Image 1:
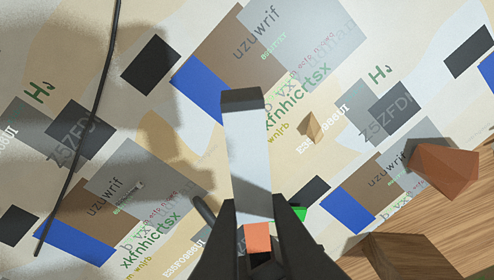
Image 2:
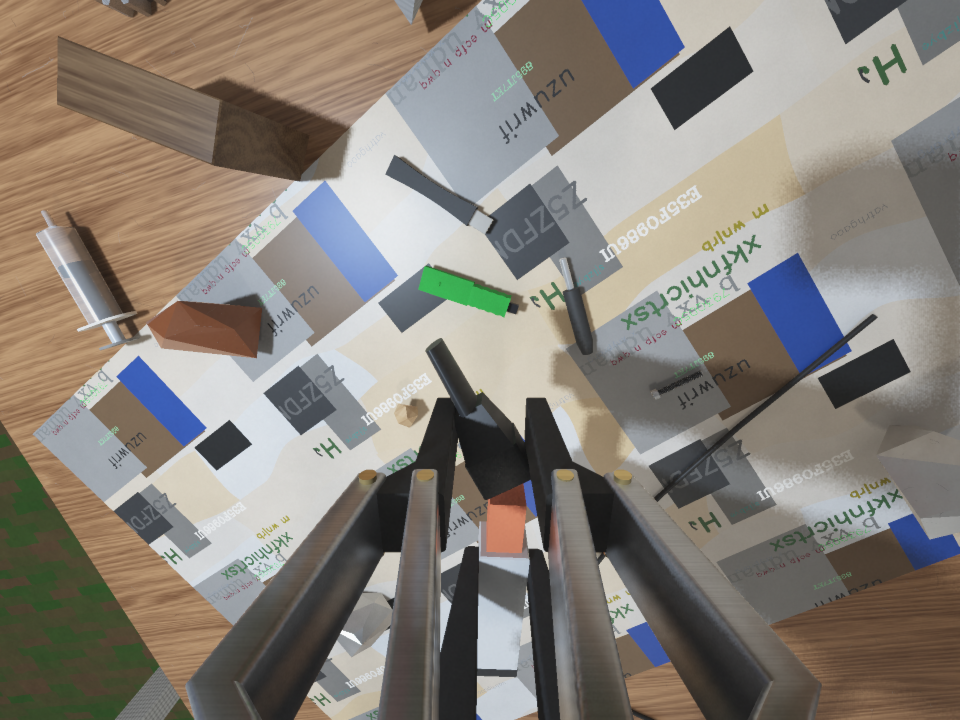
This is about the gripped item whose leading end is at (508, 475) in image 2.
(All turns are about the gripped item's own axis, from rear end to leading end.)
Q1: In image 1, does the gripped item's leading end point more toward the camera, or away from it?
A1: toward

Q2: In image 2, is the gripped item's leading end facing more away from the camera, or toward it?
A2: away
